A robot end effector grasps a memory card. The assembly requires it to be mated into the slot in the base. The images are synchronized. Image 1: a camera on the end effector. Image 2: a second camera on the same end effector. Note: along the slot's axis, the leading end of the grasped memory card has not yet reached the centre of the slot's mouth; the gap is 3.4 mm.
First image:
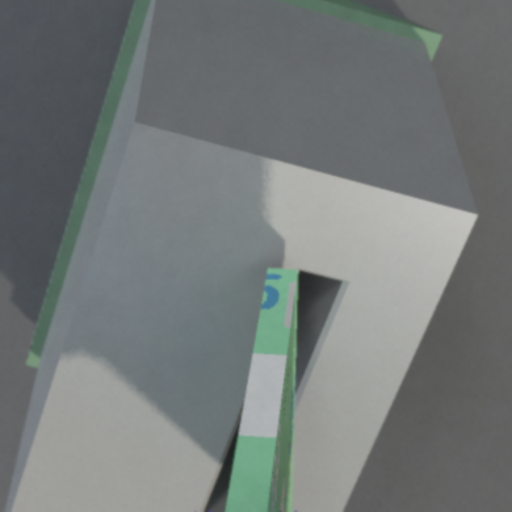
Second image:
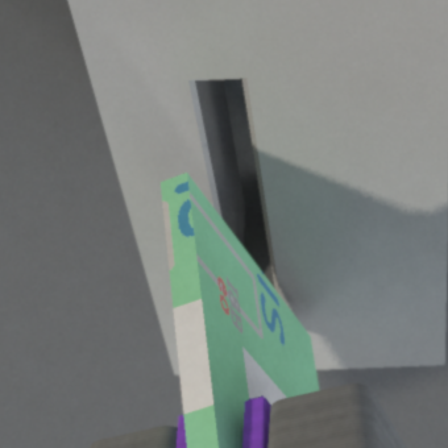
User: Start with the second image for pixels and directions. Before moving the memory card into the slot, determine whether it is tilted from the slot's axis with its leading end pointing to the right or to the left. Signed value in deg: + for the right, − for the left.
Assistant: -8
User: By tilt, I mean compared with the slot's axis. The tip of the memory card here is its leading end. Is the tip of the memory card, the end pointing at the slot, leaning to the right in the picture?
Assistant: No
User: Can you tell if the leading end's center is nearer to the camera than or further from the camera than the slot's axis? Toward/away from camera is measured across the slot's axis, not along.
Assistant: Further
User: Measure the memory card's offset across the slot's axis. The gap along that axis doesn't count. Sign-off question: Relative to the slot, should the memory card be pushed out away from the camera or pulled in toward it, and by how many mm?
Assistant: In toward the camera, 3 mm
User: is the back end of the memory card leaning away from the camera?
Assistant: yes
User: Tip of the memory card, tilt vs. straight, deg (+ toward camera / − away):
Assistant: 4°
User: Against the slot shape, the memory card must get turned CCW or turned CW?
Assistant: CW
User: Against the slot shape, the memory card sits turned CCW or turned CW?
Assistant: CCW
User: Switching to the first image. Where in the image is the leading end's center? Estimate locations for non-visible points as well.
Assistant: (280, 415)
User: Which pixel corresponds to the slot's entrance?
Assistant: (268, 409)
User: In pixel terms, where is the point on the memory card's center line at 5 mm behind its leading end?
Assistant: (274, 458)
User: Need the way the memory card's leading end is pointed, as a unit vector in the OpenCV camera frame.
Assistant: [0.08, -0.28, 0.96]
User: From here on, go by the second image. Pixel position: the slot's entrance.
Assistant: (240, 210)
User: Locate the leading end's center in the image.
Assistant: (243, 265)
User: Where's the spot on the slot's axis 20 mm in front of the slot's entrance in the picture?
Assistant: (230, 419)
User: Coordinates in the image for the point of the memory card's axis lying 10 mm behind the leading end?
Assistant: (257, 371)
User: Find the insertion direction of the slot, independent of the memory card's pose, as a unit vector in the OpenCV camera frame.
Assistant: [-0.02, -0.85, 0.53]
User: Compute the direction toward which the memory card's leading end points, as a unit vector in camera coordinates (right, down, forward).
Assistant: [-0.15, -0.88, 0.45]
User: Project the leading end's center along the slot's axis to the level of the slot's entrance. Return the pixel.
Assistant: (244, 233)
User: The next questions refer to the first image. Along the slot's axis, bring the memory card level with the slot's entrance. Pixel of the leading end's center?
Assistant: (279, 383)
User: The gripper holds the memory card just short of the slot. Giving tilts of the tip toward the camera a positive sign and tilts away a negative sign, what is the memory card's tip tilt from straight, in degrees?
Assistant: -7°
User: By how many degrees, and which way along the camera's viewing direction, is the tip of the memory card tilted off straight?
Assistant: 7° away from the camera
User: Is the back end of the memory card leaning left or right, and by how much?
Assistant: Left, 6°
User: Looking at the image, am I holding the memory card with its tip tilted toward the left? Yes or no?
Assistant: No
